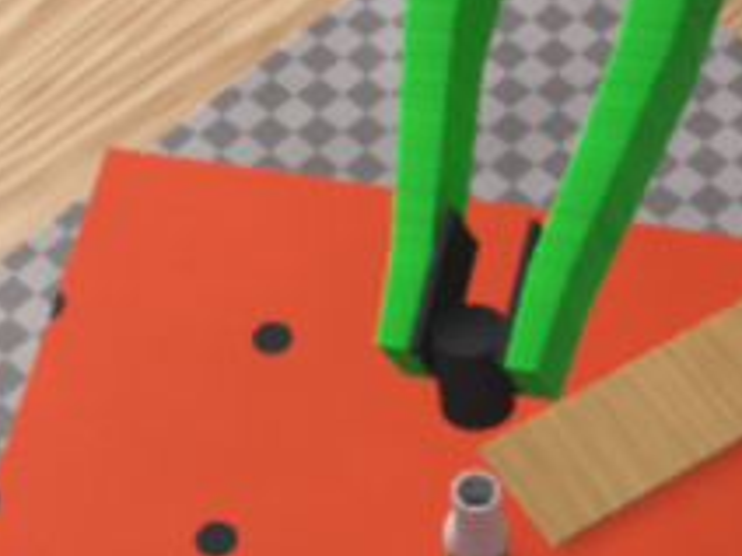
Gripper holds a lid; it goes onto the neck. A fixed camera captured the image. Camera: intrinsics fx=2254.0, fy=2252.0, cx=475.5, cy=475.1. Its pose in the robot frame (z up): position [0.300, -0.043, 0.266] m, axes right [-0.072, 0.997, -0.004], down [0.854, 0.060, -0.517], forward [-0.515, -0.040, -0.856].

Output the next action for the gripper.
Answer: Swing the lid's back end 4 degrees to the right and 13 degrees nearer to the camera, pivoting on its lower end. Move the lid 0.6 mm to the left and 2.3 mm nearer to the camera. Then guide it straight on.

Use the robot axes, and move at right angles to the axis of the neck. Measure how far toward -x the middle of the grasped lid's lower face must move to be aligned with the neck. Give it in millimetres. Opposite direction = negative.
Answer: -2.4

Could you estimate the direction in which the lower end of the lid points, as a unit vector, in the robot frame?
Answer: [0.22, 0.10, -0.97]

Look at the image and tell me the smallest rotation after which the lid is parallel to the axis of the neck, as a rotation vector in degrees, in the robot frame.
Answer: [-6, 13, 0]
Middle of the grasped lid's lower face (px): (478, 405)
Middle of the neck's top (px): (476, 490)
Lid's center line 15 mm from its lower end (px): (472, 353)
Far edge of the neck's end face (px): (476, 470)
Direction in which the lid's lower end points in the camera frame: [0.08, 0.70, 0.71]
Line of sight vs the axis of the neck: 31 degrees
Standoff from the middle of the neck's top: 31.9 mm
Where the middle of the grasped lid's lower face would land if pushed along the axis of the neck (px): (478, 481)
